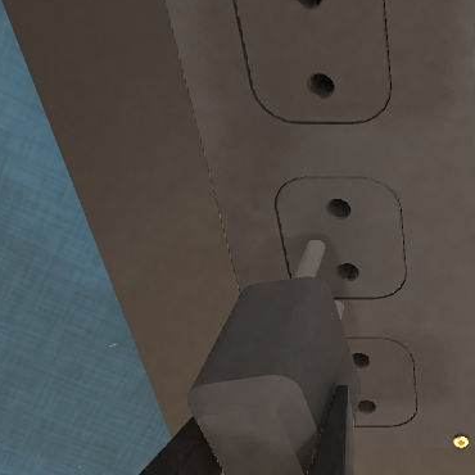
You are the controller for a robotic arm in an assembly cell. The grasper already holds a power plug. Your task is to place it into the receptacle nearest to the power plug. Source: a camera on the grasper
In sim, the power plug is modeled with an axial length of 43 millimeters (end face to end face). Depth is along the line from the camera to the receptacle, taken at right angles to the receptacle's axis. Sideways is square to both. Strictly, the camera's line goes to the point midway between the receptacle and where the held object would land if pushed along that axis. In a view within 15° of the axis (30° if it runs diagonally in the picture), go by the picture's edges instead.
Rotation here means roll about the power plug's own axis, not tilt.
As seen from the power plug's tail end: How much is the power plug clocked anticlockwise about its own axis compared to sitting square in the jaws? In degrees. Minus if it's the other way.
7
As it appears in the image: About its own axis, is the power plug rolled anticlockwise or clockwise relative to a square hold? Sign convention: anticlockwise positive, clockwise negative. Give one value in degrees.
7
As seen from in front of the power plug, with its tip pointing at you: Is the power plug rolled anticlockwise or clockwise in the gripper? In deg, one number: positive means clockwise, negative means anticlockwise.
7
